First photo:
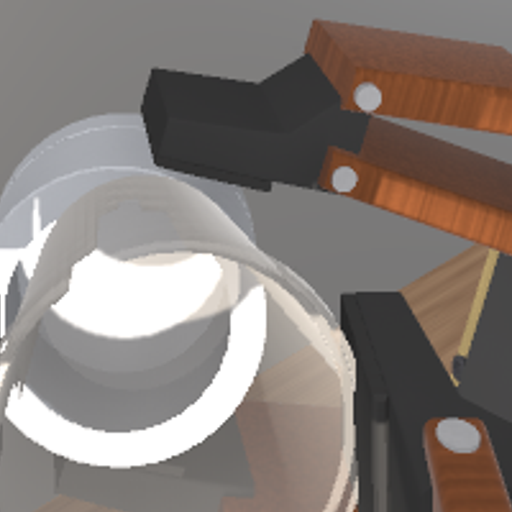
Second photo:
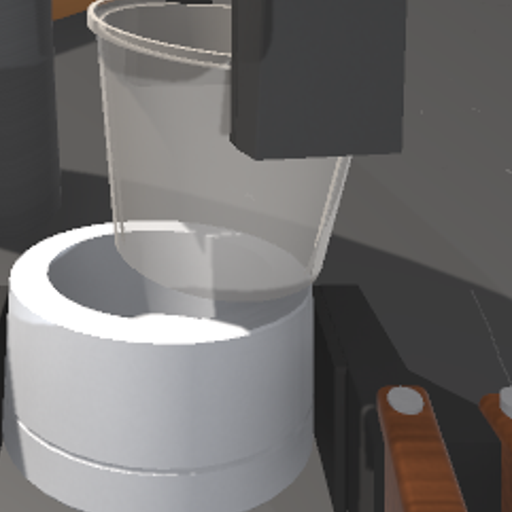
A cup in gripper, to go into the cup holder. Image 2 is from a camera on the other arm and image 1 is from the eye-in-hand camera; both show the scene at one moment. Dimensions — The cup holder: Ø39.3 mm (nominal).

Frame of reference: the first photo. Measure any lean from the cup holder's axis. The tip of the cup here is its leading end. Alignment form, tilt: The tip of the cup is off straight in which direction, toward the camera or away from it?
The tip is off straight by 2.0° away from the camera.
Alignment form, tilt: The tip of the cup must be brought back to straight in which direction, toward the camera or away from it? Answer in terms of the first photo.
The tip must be brought back 2.0° toward the camera.
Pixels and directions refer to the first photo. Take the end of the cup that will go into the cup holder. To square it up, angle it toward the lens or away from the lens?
Toward the lens
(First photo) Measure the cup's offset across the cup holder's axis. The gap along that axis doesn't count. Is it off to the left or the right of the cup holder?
right
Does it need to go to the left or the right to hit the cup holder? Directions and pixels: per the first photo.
left
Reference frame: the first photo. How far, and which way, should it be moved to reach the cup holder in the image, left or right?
4 mm left
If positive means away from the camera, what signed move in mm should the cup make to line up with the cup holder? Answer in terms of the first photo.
+9 mm
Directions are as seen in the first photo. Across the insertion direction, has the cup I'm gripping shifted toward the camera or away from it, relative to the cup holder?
It has shifted toward the camera.
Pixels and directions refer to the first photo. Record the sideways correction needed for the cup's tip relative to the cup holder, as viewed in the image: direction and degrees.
Right, 7.5°
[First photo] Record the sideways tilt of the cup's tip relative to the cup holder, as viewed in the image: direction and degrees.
Left, 7.5°
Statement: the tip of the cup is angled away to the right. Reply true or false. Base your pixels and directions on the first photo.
false
